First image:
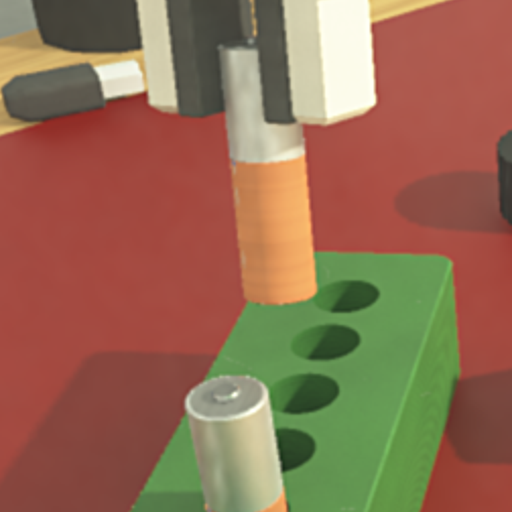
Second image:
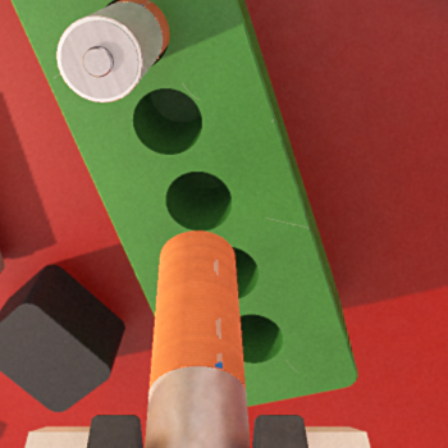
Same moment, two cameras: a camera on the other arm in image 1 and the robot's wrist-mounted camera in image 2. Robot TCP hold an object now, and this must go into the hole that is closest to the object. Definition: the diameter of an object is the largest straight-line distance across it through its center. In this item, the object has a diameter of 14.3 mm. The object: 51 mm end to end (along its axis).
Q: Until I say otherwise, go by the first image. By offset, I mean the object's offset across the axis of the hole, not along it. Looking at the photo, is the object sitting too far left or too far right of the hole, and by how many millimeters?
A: Too far left, 2 mm

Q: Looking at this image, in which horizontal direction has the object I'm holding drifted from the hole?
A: To the left.

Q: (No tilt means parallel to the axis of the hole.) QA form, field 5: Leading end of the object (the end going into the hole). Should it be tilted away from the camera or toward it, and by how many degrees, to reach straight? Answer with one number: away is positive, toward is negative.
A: 12°

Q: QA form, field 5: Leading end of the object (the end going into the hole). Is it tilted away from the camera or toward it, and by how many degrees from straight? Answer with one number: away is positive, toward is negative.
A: -12°

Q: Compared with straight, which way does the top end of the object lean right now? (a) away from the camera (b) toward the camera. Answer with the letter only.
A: a

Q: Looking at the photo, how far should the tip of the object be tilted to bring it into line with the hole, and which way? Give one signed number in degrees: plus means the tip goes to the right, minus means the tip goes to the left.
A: 3°

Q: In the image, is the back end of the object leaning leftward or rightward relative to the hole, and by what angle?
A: Rightward, 3°

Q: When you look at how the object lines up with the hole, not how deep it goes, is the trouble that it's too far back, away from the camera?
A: Yes
